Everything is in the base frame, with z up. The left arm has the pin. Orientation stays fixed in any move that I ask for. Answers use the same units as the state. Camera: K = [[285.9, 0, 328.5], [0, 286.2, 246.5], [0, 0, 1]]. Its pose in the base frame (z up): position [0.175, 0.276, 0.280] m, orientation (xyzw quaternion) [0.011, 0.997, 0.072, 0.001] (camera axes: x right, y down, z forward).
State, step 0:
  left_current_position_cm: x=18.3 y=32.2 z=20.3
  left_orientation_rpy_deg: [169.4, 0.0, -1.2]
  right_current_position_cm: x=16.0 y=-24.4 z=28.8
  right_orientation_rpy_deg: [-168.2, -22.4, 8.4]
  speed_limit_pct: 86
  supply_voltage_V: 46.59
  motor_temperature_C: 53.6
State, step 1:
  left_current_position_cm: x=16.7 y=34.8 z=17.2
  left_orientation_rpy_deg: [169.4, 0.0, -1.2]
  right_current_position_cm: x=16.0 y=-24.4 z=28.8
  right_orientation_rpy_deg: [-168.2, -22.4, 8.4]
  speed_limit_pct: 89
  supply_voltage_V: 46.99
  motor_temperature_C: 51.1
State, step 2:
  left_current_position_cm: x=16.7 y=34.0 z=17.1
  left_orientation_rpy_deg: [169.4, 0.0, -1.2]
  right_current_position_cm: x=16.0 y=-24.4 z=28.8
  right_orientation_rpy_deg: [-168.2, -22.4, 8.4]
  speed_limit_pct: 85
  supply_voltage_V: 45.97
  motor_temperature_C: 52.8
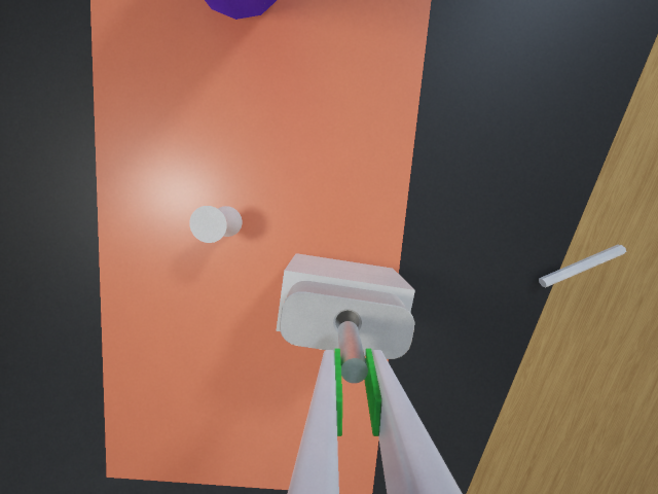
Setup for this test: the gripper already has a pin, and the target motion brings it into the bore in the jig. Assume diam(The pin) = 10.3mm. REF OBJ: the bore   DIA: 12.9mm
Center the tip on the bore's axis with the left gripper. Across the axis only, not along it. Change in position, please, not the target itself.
x=0.0 y=0.0 z=0.0
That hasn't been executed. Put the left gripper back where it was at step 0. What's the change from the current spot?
x=1.6 y=-1.8 z=3.2
